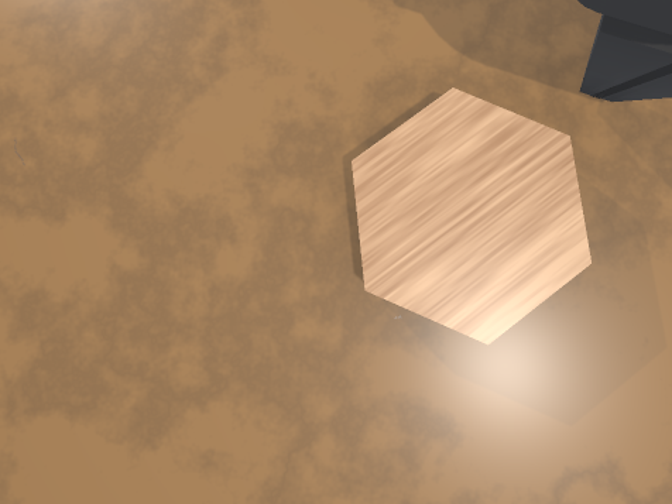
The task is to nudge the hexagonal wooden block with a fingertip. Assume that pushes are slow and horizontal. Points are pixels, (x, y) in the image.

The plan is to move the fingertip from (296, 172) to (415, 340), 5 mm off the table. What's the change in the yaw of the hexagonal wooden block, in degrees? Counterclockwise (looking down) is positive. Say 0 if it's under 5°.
24
